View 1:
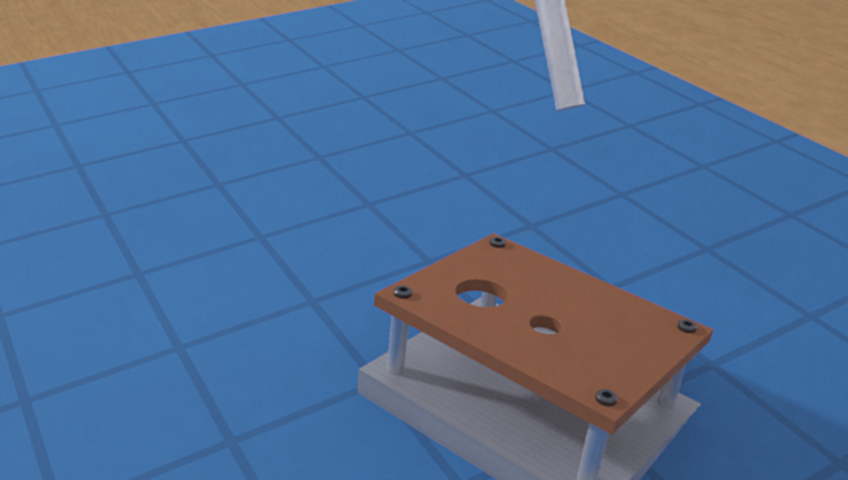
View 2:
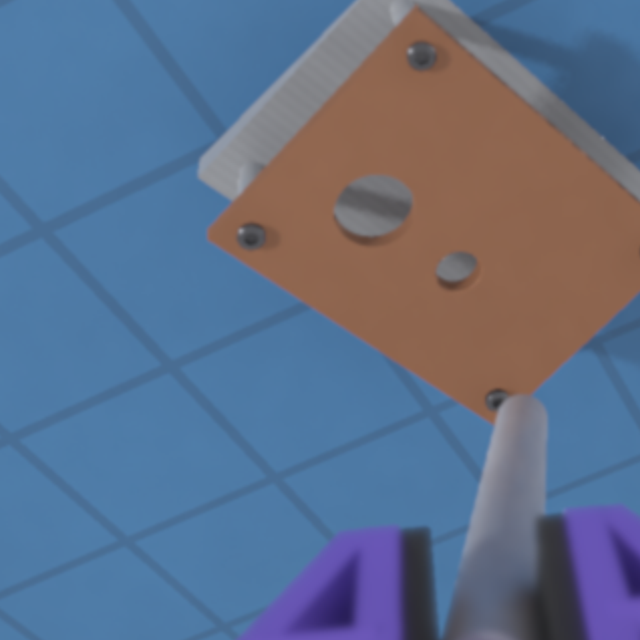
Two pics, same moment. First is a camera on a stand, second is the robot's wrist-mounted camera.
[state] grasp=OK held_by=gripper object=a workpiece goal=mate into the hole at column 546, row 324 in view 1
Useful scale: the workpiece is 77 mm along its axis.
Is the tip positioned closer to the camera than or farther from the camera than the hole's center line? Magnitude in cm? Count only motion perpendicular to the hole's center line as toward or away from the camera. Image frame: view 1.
Farther, 1.0 cm
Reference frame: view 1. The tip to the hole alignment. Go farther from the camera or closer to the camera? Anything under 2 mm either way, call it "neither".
Closer
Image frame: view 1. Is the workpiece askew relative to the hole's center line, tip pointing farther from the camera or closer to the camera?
Closer
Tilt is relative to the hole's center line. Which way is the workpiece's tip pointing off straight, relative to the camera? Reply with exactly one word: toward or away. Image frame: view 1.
toward
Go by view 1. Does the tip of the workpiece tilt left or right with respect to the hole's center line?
Right
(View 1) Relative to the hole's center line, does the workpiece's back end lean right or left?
Left
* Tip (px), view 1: (570, 107)
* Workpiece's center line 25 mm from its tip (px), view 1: (551, 8)
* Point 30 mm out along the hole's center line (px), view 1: (565, 224)
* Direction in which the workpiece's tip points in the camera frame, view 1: [0.19, 0.98, 0.02]
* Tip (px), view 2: (522, 419)
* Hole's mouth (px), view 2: (458, 272)
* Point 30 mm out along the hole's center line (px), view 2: (489, 366)
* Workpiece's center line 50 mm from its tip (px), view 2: (505, 544)
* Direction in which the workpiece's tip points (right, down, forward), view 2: [0.04, 0.01, 1.00]
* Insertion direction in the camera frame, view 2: [-0.22, -0.44, 0.87]
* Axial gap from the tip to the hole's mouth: 5.7 cm
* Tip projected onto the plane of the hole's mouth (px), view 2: (454, 223)
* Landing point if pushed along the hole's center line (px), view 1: (535, 302)
